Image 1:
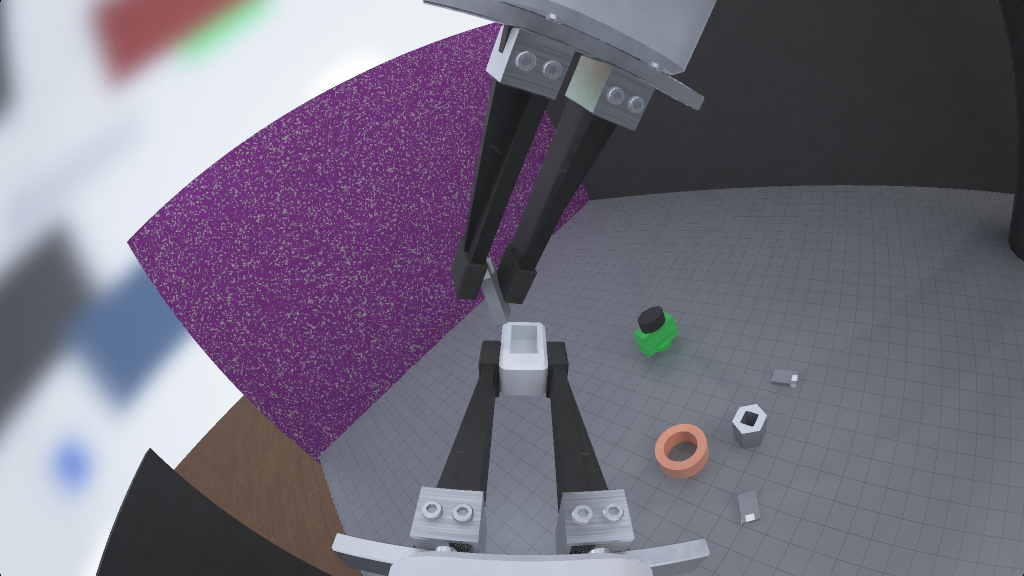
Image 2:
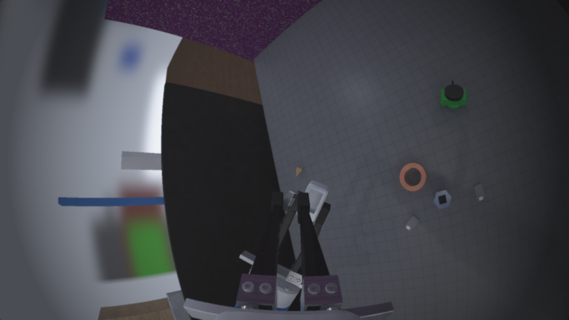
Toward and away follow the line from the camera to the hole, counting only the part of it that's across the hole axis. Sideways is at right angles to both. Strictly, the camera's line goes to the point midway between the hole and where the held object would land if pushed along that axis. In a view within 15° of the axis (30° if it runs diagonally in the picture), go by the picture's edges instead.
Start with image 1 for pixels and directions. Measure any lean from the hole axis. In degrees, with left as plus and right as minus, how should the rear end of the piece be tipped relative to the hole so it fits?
-19°
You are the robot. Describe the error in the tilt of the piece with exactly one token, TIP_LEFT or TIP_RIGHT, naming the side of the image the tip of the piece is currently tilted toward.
TIP_RIGHT
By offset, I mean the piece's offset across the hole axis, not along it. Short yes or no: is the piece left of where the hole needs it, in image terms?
Yes
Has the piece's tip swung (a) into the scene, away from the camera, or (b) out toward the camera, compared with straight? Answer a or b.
b
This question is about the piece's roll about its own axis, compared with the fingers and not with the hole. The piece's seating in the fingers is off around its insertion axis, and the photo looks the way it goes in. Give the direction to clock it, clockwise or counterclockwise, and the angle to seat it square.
counterclockwise, 28°
